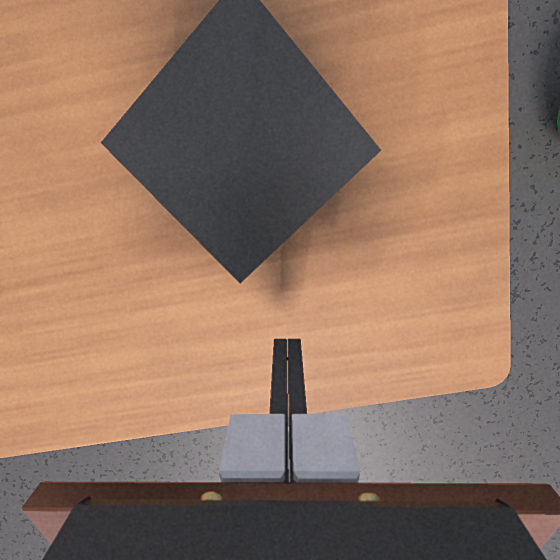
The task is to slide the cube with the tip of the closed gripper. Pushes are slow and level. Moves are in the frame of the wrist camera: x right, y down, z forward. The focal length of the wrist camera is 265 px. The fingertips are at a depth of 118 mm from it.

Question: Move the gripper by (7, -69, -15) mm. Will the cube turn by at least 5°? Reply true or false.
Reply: true

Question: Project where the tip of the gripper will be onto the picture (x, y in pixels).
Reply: (307, 188)

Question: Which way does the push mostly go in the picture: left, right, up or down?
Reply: up

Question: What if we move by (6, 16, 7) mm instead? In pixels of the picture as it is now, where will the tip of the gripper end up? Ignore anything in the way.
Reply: (300, 382)
